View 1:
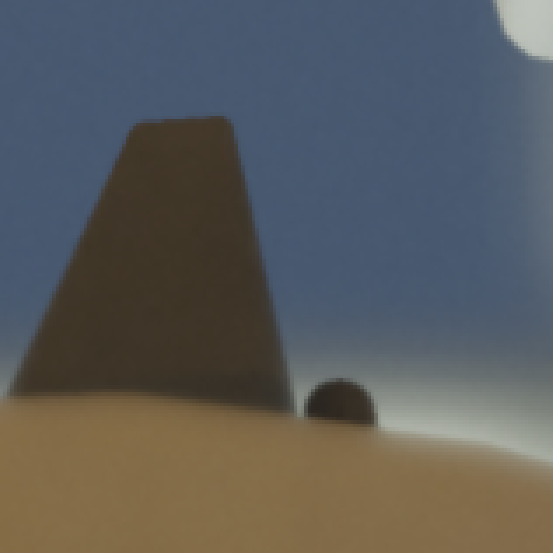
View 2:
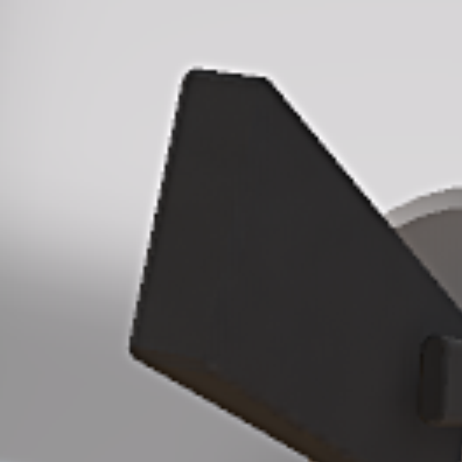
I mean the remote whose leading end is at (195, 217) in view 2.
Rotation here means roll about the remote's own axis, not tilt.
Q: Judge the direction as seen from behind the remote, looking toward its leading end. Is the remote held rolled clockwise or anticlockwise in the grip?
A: Anticlockwise
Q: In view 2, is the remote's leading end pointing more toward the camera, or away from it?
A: Toward
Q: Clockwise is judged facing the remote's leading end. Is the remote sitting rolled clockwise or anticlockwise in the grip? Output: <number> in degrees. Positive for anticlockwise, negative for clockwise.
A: -7
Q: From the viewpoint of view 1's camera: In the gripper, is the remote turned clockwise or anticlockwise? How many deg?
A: Anticlockwise, 7°
